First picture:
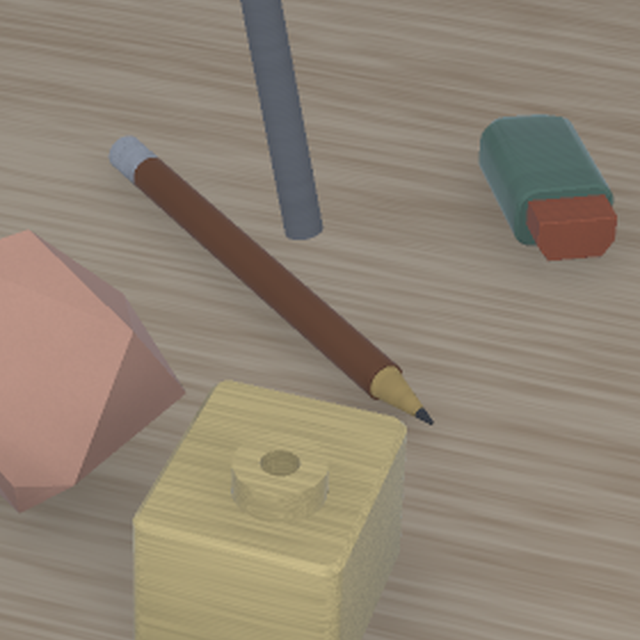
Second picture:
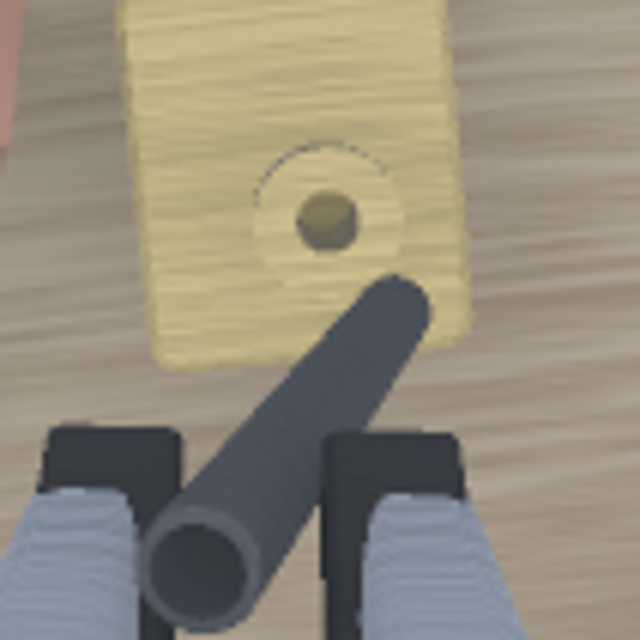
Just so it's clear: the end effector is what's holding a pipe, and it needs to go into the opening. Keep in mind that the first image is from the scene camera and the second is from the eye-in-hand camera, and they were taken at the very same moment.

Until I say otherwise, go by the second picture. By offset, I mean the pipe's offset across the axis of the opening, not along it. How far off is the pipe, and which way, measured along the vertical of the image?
1.3 mm toward the bottom
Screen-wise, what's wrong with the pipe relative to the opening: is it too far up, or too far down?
It's too far down on the screen.
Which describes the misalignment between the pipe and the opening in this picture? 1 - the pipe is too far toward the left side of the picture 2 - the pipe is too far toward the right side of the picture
2
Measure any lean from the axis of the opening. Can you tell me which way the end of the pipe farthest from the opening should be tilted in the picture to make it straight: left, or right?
Right
